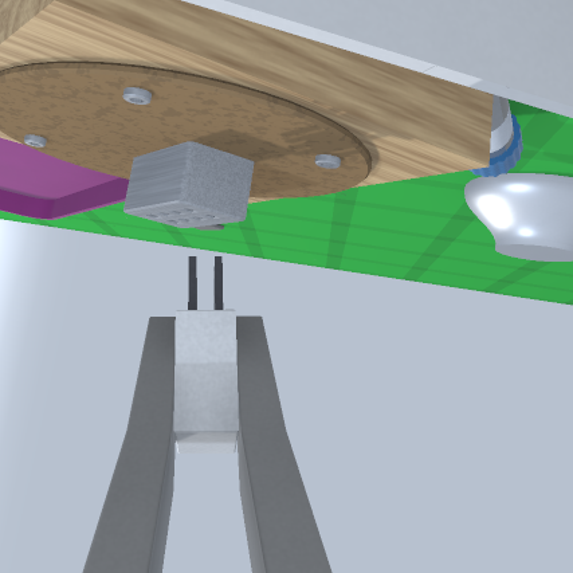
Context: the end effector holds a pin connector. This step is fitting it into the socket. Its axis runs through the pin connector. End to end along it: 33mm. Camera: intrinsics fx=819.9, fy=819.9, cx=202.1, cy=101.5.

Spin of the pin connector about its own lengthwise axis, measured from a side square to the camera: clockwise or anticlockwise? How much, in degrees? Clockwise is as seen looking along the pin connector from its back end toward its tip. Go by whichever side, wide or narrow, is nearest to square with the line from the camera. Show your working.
Across its tip, its midline runs from [189, 272] to [221, 271]
Square to the camera, that would run from [189, 272] to [221, 271]
So it's rolled about 0°
Answer: 0°

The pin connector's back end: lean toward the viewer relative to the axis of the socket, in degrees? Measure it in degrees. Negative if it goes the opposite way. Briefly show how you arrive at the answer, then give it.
If it were straight, the pin connector would be seen about 83° from end-on
It's seen about 69° from end-on
Its back end leans 83 - 69 = 14° toward the viewer, so its tip points away from the viewer
Answer: +14

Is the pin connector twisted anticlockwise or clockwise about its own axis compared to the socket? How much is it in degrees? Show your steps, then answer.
Across its tip, its midline runs from [189, 272] to [221, 271]
Matched to the socket, that would run from [191, 268] to [219, 275]
So it's rolled about 33° anticlockwise
Answer: 33° anticlockwise

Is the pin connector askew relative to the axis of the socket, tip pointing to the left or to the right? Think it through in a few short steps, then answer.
Tip at [205, 272]
30 mm back along its center line: [206, 427]
If it were straight, that would be at [179, 427]
The difference has a component of 24.7 px to the right
At about 5.31 px/mm, that's 24.7 / 5.31 = 4.7 mm
Its back end leans asin(4.7 / 30) = 9° that way, so its tip points to the left
Answer: left
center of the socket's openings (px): [181, 216]
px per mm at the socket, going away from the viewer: 0.9
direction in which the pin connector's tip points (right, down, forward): [0.00, -0.84, 0.54]
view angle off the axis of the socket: 80°
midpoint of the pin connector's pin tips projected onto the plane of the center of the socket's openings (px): [213, 222]
